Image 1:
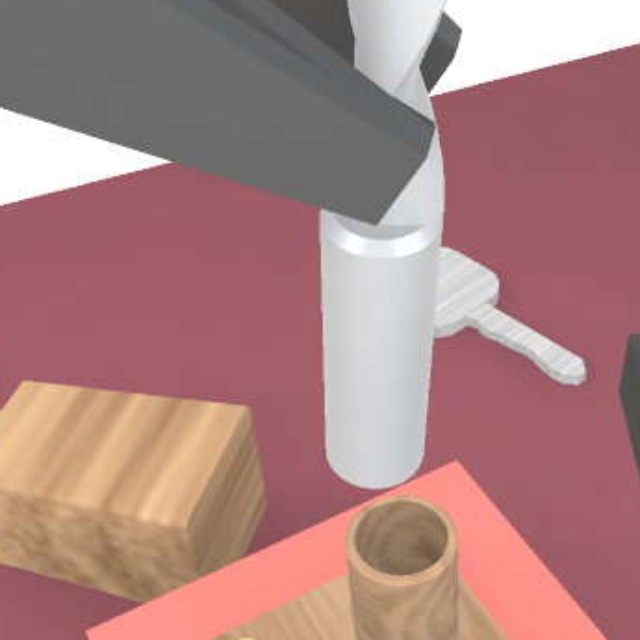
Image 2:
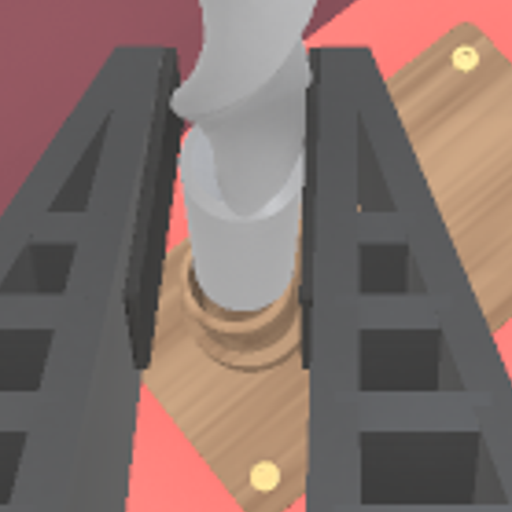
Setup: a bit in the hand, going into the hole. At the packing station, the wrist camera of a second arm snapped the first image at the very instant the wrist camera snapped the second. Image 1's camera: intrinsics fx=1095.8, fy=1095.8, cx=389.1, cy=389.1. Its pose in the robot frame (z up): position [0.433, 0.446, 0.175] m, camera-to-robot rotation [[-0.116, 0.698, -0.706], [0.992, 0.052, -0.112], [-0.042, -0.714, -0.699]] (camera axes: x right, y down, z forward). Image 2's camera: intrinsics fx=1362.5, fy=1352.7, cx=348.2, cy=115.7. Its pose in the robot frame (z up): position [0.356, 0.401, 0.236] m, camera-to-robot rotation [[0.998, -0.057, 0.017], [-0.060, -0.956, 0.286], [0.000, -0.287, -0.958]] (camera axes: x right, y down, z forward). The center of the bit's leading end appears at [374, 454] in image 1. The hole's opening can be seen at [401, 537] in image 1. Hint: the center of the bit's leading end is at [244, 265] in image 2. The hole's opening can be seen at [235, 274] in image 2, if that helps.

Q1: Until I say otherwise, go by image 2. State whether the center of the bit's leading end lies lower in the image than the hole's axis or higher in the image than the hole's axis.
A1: lower

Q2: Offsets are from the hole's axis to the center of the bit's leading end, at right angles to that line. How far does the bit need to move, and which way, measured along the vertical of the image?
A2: 2.1 mm toward the top

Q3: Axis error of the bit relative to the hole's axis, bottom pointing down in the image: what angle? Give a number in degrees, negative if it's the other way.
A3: +5

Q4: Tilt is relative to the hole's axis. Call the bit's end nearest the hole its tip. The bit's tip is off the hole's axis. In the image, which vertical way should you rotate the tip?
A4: Up

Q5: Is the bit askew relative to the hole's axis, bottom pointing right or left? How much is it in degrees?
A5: left, 4°
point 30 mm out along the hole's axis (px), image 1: [392, 373]
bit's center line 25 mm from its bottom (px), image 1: [379, 305]
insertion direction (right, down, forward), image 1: [0.04, 0.71, 0.70]
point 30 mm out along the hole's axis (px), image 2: [214, 227]
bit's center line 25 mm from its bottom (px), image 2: [243, 200]
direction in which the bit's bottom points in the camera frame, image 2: [-0.07, 0.36, 0.93]
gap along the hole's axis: 18.7 mm
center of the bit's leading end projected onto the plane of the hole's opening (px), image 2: [254, 291]
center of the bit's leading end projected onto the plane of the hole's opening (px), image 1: [382, 550]
